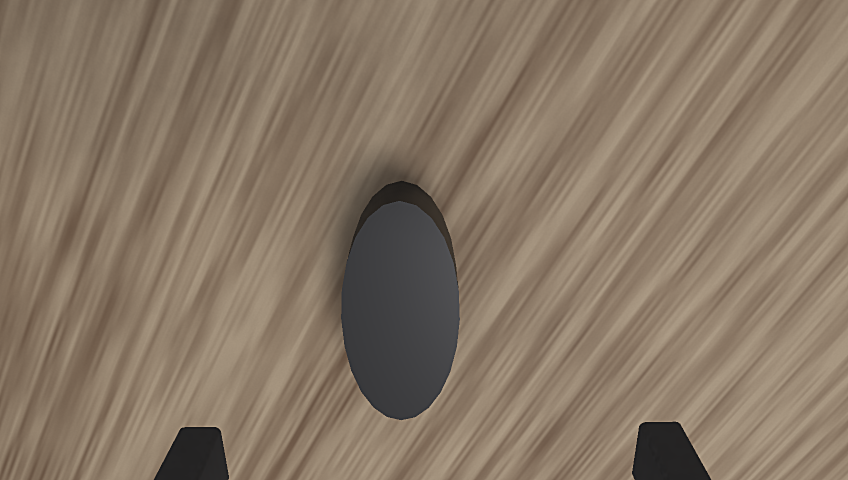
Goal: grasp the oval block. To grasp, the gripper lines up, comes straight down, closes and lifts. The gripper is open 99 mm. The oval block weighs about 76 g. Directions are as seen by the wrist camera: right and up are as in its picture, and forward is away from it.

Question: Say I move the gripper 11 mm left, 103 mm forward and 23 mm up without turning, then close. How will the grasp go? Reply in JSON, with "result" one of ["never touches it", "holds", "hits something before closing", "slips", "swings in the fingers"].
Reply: {"result": "holds"}
